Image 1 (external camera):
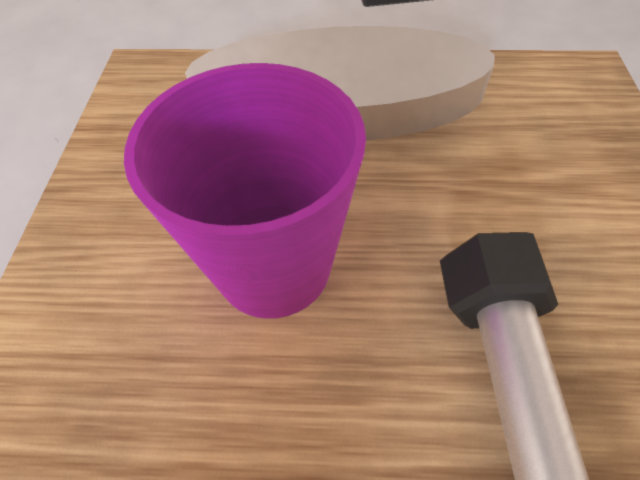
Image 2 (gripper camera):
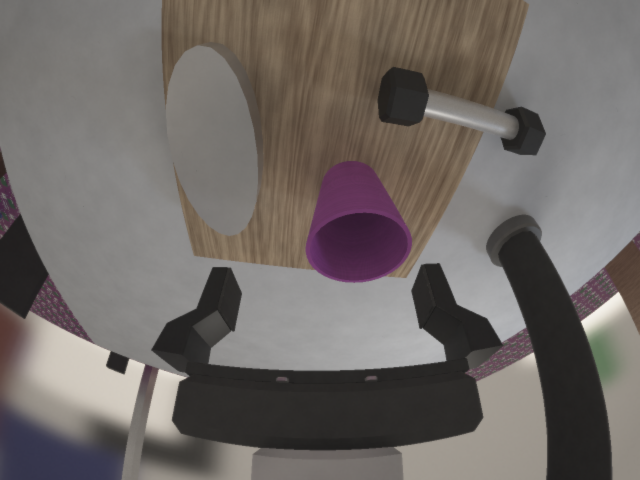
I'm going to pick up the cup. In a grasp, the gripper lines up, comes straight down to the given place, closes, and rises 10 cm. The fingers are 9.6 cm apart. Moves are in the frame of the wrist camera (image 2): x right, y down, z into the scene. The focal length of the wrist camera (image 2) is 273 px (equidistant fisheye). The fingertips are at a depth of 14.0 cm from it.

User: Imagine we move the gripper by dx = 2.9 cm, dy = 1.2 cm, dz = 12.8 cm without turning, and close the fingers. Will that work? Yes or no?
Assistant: No

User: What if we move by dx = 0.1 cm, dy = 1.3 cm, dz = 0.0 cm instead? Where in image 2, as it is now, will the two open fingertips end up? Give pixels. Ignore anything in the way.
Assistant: [239, 304] and [416, 302]

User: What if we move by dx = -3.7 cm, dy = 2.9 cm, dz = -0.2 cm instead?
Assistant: [180, 327] and [346, 333]

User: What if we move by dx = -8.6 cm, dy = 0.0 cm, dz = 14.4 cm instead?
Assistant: [202, 259] and [286, 259]

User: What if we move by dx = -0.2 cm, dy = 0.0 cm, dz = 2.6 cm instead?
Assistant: [246, 274] and [399, 272]

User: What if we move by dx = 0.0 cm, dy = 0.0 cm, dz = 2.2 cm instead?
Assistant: [247, 275] and [403, 273]

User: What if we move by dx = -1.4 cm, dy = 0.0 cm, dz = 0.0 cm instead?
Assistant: [213, 280] and [390, 278]

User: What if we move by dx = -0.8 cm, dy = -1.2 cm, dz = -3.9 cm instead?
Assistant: [189, 264] and [430, 261]

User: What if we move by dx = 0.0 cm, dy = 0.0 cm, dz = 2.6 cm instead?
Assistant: [249, 274] and [401, 272]
